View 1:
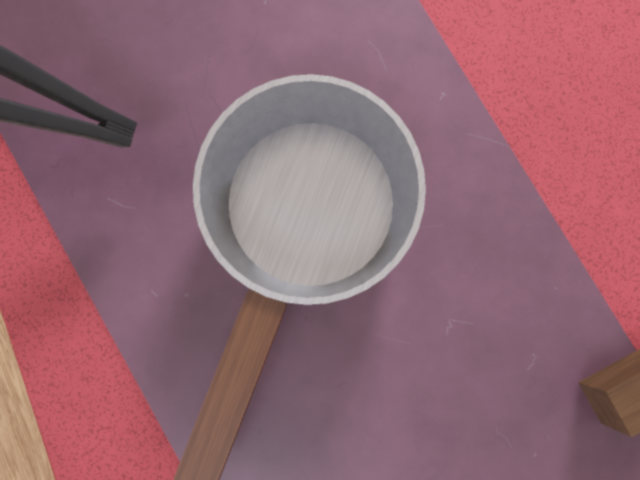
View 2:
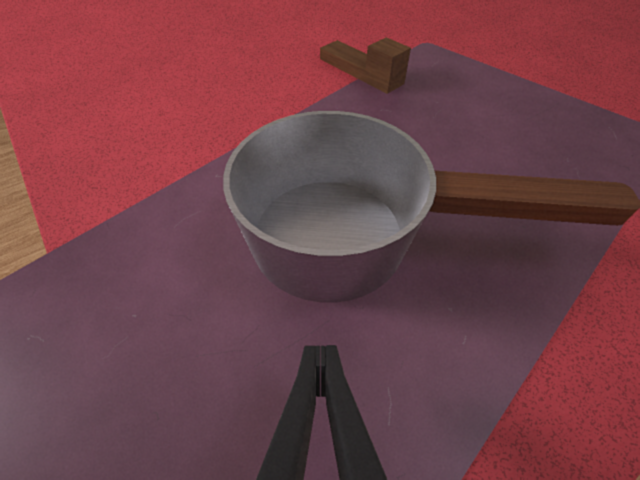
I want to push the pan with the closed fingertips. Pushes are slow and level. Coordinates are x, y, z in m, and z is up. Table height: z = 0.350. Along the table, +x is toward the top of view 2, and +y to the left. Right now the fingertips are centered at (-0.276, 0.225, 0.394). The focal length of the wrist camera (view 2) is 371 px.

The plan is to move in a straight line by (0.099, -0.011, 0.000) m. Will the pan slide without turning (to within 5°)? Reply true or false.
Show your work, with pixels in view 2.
The push goes from (320, 360) to (338, 201).
In view 2, it goes mostly up.
The center of mass is at (340, 213). Projected to the push's height, it's at (341, 192).
The push's line passes through the center of mass.
Pushing up, through the center of mass, slides it with almost no turn.
Answer: true

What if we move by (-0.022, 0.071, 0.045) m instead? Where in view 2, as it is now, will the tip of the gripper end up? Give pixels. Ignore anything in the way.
(99, 375)

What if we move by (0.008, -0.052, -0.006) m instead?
(429, 348)

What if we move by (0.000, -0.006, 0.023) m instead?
(334, 339)

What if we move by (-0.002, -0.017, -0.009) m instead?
(356, 371)

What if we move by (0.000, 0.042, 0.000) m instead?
(228, 360)

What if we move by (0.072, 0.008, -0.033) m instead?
(308, 268)

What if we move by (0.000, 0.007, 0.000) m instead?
(306, 360)
